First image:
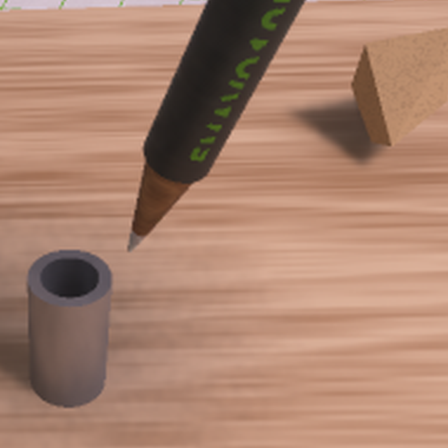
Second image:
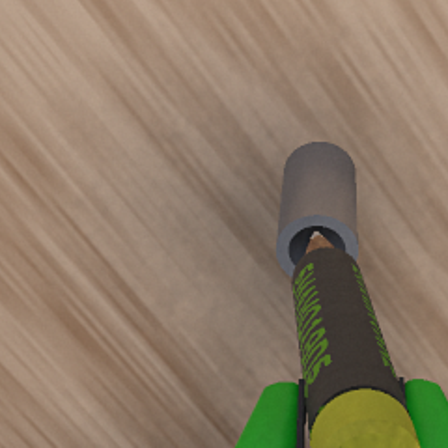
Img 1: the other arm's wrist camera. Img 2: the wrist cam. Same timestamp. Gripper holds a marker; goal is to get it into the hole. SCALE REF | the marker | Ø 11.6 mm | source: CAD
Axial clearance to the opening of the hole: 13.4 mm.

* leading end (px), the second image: (316, 234)
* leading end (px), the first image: (130, 249)
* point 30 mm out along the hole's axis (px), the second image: (313, 348)

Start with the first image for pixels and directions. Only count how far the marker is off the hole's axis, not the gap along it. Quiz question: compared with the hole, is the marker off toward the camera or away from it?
Toward it

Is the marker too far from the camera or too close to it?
Too close to the camera, by 6 mm.

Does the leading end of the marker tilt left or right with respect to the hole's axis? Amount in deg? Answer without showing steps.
left, 13 degrees
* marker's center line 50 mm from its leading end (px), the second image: (339, 338)
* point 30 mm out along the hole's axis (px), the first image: (72, 155)
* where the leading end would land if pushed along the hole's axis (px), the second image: (317, 197)

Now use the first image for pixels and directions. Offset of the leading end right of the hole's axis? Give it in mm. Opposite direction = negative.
12
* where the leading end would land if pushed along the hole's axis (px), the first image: (125, 300)
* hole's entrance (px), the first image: (69, 277)
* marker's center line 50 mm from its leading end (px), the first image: (232, 45)

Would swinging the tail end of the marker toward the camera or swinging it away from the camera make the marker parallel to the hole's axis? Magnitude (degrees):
away, 13 degrees

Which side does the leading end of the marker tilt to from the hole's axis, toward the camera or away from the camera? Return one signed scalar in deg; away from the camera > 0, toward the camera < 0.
13
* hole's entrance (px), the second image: (317, 250)
